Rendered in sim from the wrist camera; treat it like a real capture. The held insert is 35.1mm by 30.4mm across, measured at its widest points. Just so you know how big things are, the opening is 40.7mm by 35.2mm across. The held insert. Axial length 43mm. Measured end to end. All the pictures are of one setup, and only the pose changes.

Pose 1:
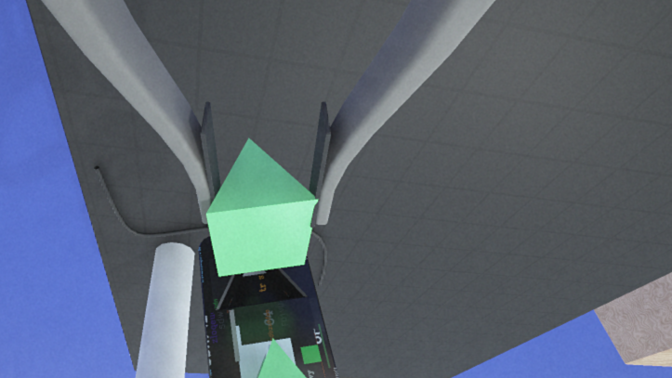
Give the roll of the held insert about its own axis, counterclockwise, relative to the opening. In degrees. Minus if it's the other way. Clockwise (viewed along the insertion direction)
0

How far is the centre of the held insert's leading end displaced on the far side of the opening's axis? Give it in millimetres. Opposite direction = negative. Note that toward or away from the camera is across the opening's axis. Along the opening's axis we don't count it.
-0.1

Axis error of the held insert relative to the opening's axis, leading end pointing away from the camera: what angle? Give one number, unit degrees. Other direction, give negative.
0

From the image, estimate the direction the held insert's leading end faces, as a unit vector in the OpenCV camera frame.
[0.00, 0.53, 0.85]

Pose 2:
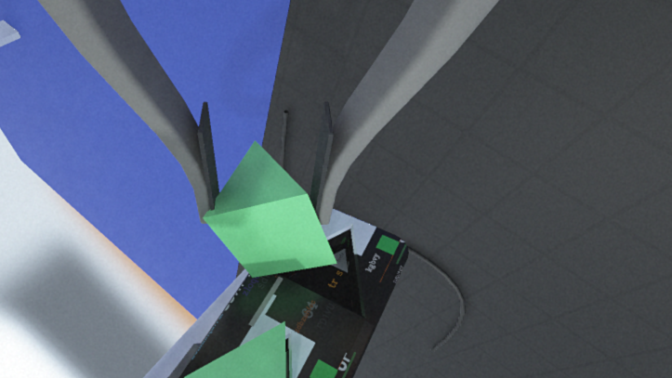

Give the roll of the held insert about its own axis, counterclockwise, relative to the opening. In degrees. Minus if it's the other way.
30

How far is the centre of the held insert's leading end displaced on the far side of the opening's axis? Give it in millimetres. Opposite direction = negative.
3.3

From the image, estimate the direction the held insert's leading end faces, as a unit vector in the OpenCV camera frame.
[0.37, 0.53, 0.76]

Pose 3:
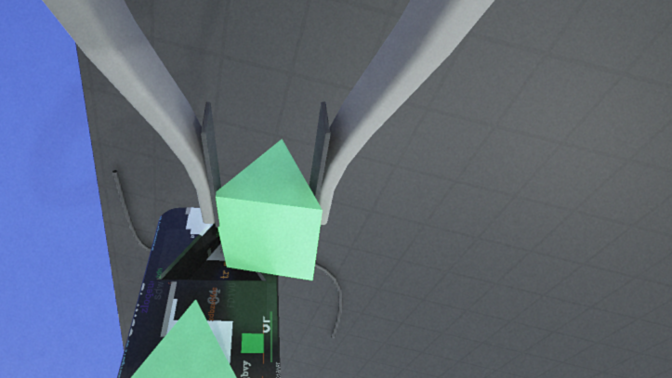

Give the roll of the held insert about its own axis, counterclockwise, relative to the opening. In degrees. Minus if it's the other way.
-11

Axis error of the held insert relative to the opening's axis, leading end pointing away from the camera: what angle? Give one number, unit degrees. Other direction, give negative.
5

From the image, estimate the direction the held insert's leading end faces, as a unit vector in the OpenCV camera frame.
[0.05, 0.58, 0.81]

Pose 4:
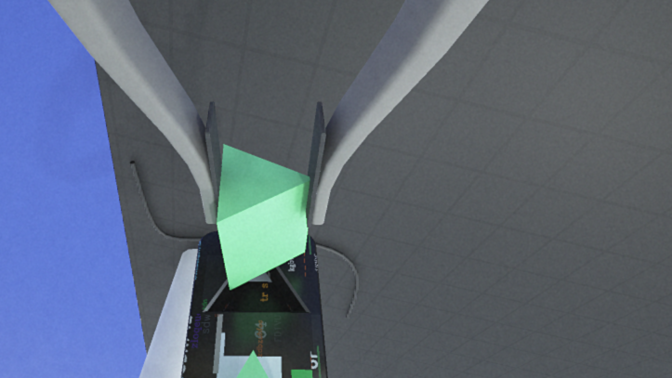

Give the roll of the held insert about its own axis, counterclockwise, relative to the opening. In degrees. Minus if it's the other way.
31

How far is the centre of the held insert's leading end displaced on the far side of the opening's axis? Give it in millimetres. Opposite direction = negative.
9.4

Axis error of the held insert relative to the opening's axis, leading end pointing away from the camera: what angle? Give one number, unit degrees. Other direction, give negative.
0

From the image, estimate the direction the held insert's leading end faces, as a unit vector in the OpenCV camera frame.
[0.03, 0.58, 0.82]

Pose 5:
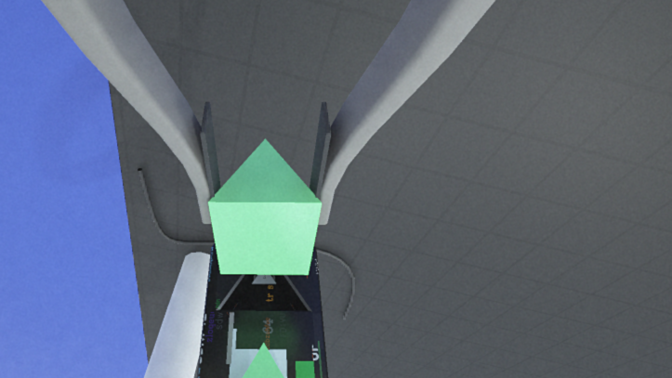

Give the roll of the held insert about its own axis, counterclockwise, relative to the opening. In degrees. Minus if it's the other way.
0

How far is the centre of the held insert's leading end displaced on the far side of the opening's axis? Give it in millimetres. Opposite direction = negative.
0.0

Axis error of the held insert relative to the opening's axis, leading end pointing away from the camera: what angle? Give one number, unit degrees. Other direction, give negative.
0

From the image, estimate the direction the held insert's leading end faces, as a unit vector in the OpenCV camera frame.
[0.01, 0.59, 0.81]

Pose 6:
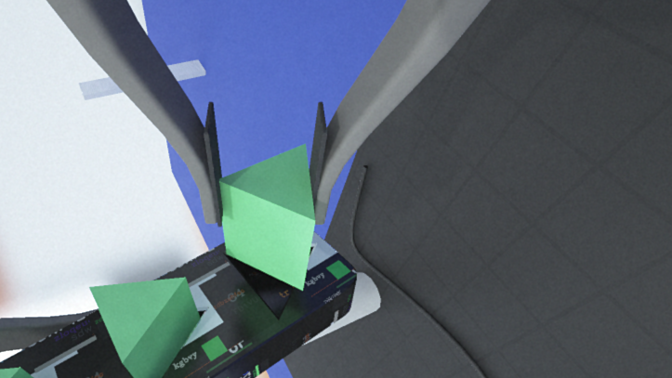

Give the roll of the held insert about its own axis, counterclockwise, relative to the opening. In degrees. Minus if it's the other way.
26

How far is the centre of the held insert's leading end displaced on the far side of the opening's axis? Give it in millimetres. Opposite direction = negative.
-0.1

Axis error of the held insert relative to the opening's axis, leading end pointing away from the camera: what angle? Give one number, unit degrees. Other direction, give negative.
6

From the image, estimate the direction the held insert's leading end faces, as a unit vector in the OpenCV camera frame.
[0.01, 0.59, 0.81]
